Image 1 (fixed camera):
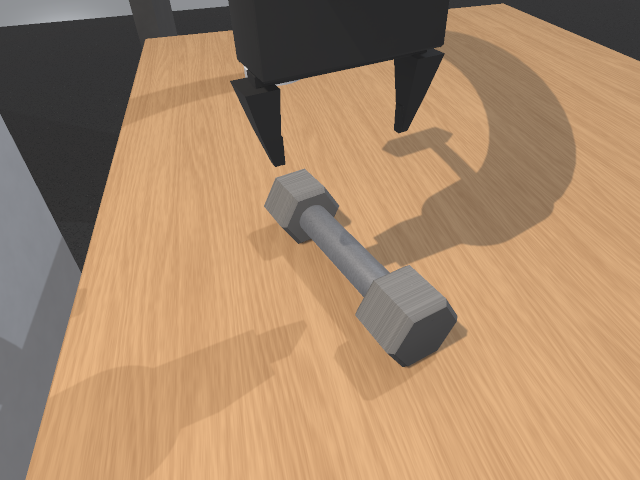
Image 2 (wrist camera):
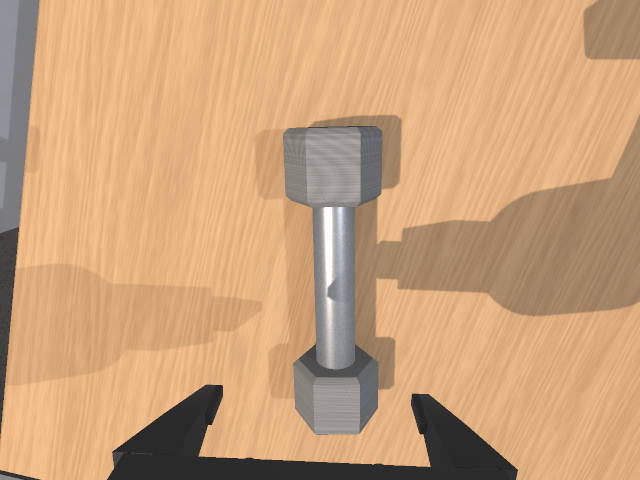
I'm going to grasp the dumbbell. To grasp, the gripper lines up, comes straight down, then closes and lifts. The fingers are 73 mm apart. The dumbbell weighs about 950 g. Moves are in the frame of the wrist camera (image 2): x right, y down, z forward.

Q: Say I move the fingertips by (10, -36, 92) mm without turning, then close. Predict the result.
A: It's held firmly, and lifts cleanly.

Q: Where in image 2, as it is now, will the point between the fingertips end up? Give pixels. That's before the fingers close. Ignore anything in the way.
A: (335, 279)
